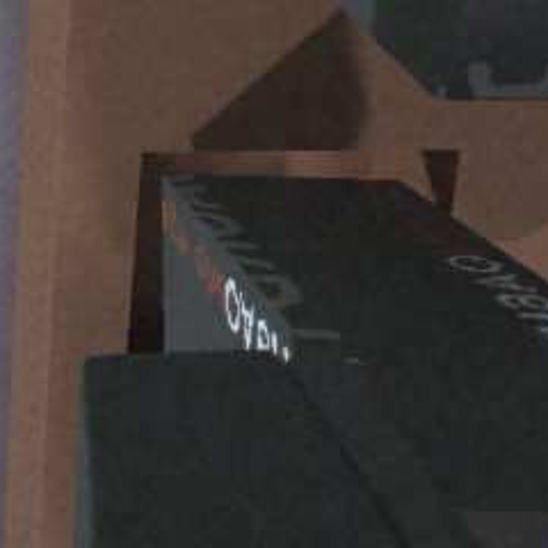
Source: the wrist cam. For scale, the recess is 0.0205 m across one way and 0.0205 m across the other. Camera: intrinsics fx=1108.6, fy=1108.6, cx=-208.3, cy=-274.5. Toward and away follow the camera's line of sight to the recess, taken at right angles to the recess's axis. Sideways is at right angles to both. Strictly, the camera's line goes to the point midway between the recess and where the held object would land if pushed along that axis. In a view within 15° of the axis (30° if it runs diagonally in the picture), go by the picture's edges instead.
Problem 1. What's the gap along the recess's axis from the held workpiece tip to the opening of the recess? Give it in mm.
4 mm
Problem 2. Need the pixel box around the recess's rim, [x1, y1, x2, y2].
[121, 149, 460, 417]
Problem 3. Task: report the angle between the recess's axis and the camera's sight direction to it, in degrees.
44.9°
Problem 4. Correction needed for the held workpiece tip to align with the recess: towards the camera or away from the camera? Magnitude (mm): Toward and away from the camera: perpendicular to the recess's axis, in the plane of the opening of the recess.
away, 4 mm
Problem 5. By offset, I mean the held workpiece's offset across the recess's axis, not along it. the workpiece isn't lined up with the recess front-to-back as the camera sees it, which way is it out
forward, toward the camera
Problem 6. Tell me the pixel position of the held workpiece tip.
(280, 294)
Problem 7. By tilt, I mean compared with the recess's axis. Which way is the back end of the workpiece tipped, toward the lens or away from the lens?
Toward the lens
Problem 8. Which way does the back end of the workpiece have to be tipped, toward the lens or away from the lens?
Away from the lens
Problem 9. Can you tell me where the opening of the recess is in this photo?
(286, 287)
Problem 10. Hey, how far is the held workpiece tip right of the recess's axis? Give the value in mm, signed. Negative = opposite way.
-1
